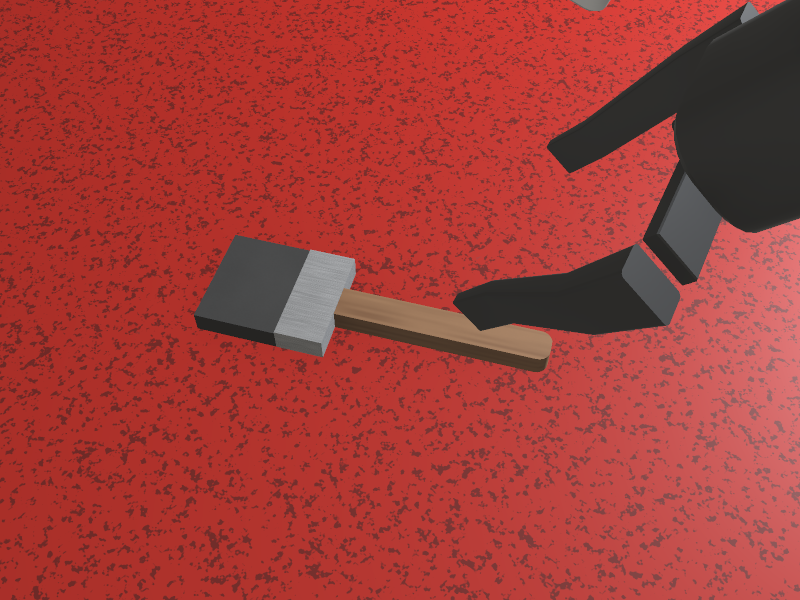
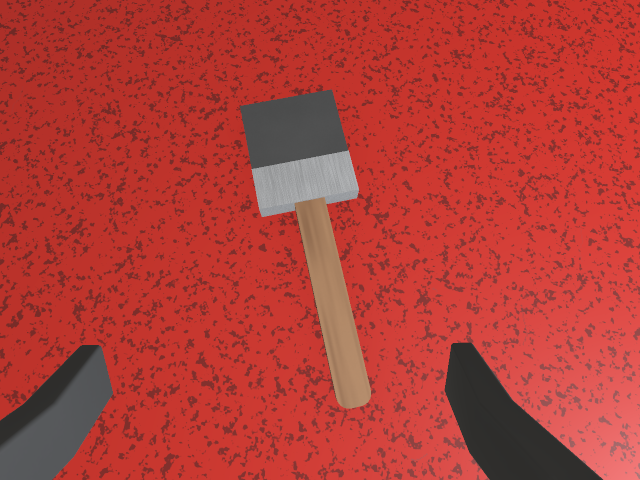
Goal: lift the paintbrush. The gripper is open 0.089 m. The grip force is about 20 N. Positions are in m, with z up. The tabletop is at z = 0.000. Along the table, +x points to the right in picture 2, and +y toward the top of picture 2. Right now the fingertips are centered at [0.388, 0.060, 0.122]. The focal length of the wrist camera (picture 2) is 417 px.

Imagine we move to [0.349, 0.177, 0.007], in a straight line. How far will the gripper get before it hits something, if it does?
About 0.152 m

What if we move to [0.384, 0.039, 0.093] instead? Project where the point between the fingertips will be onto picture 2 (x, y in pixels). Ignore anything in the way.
[270, 438]
